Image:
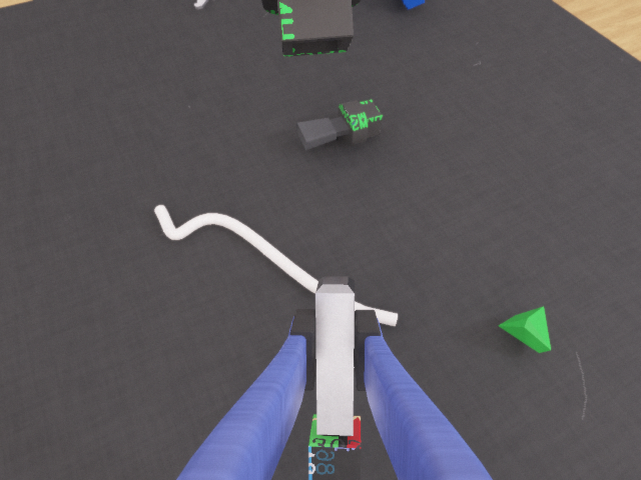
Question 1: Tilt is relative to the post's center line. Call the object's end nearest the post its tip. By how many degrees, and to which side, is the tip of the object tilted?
4.4° to the right

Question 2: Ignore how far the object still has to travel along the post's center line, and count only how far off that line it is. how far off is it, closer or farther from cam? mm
closer, 5.3 mm

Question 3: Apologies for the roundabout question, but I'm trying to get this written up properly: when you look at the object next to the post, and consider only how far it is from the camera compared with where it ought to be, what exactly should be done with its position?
Move it farther from the camera

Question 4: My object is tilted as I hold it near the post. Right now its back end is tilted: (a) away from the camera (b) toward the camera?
a

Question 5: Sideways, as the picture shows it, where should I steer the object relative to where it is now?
Further right
